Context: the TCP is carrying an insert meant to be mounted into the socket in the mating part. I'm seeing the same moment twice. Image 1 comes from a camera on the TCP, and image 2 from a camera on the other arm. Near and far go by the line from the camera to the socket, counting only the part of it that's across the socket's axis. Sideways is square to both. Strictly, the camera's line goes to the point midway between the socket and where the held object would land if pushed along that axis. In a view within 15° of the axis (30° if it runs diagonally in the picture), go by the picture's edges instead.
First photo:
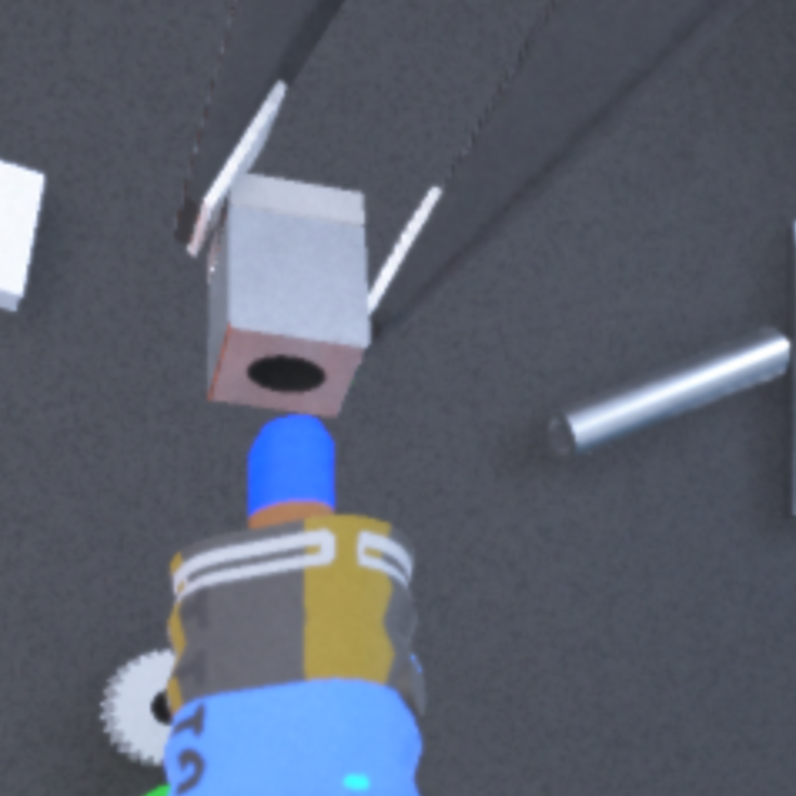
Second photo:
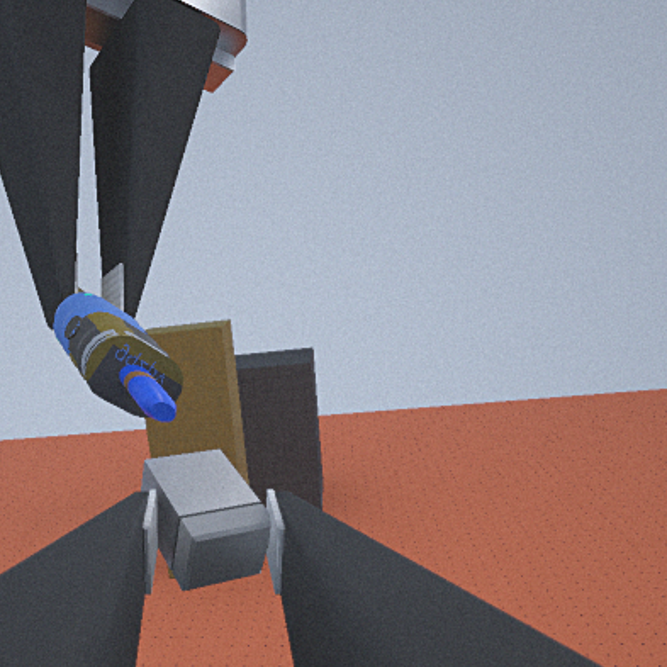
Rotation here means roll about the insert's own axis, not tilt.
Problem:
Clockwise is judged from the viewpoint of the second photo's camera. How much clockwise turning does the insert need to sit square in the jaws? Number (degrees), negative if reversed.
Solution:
-20
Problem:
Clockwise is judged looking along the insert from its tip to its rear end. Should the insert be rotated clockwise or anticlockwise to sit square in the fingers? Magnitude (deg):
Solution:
20° anticlockwise
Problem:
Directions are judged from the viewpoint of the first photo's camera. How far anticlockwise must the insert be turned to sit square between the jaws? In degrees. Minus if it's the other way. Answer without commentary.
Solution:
-20
